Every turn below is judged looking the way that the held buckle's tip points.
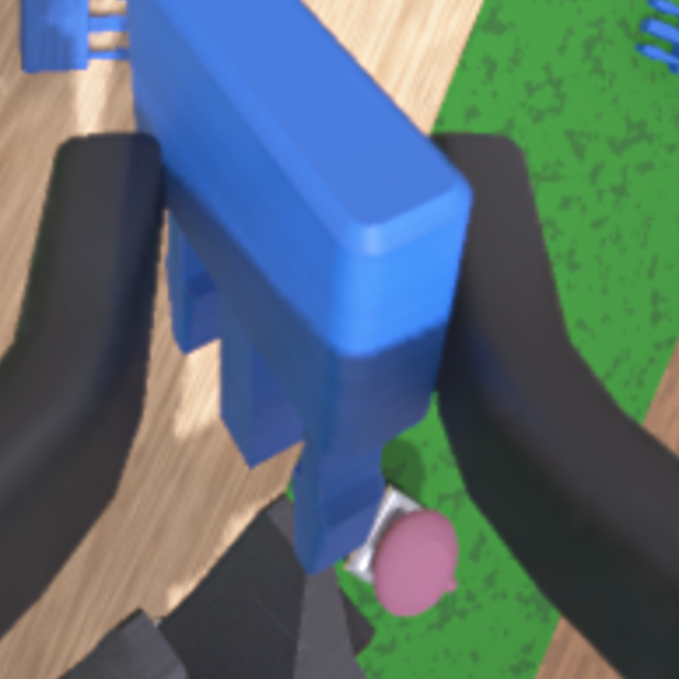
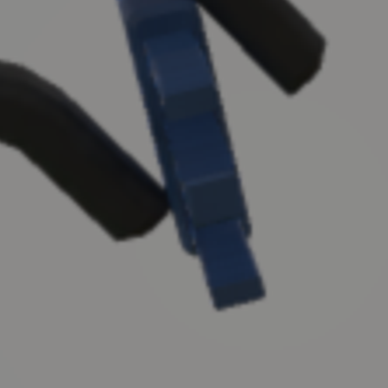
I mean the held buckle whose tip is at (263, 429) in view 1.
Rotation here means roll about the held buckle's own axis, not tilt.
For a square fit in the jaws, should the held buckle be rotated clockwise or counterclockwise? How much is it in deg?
Clockwise, 30°
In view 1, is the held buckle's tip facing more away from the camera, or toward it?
Away
